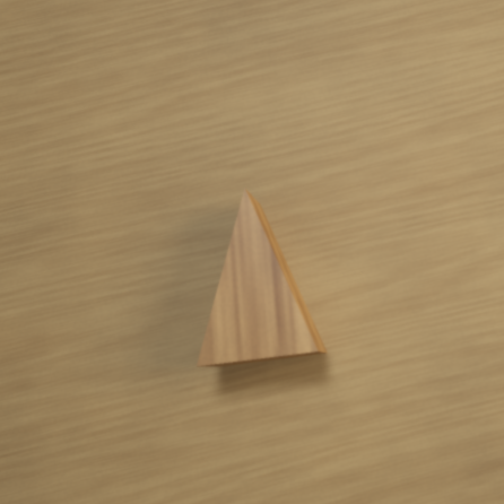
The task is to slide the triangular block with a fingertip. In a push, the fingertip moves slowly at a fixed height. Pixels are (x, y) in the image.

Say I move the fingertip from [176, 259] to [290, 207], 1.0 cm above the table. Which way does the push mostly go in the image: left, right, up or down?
right

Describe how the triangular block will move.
It slides, and turns clockwise by about 45° (seen from above).
